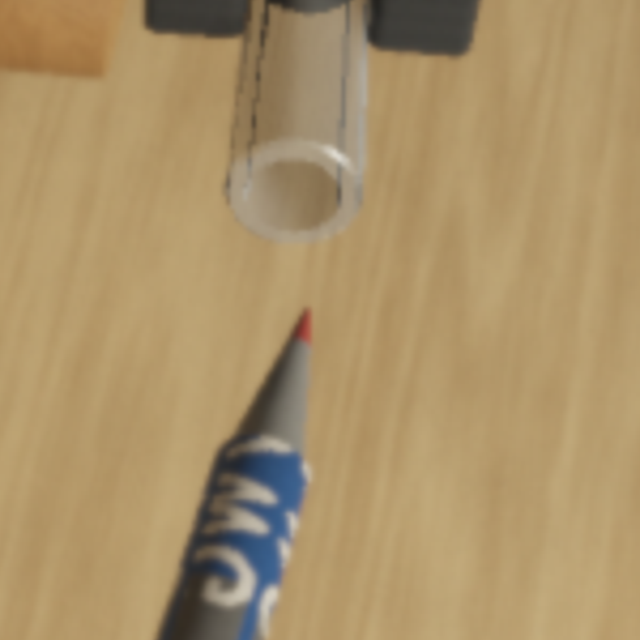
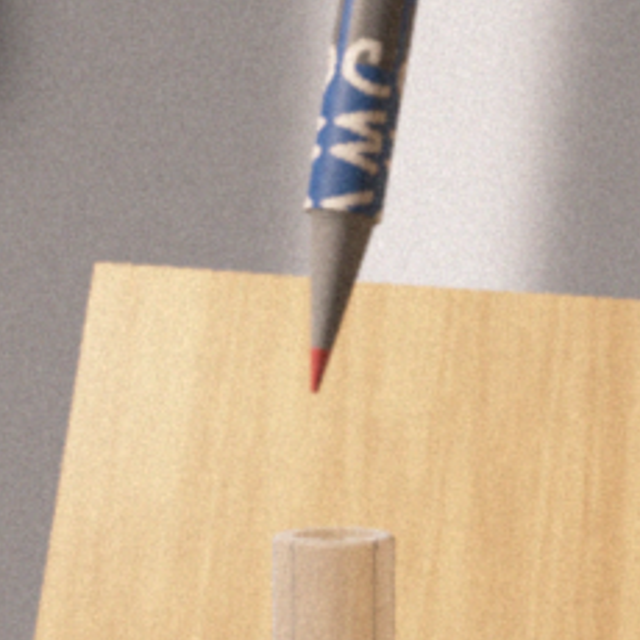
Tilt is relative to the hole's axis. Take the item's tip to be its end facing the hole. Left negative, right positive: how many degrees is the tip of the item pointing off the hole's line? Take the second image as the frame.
-9°
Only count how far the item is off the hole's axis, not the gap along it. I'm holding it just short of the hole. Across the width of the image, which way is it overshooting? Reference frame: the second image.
To the left.
